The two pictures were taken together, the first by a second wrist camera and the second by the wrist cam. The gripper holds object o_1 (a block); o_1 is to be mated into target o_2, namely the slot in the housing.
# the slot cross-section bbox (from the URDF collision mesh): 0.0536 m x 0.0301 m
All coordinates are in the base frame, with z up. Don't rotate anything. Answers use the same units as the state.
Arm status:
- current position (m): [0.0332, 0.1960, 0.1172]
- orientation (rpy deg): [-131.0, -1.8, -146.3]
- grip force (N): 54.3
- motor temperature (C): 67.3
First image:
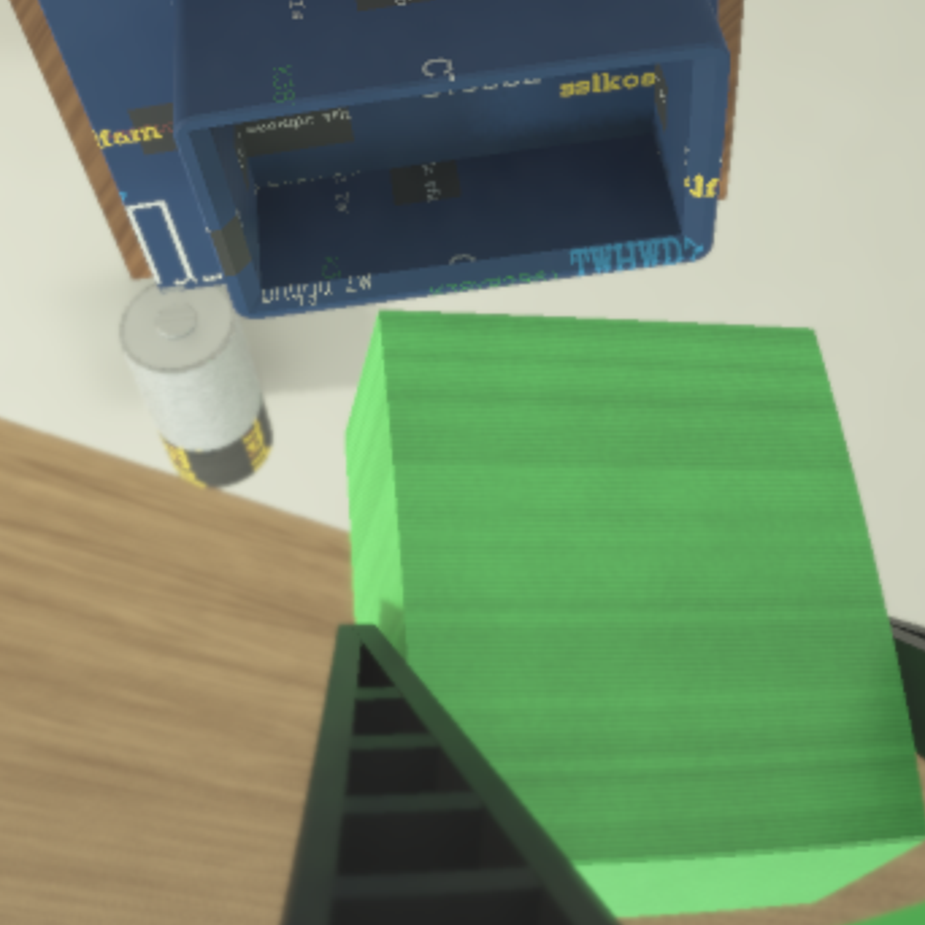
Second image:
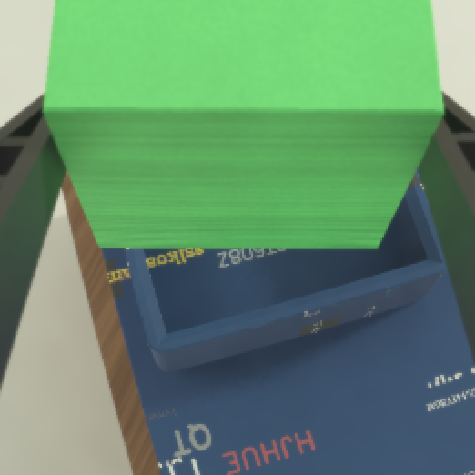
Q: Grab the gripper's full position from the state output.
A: [0.0332, 0.1960, 0.1172]
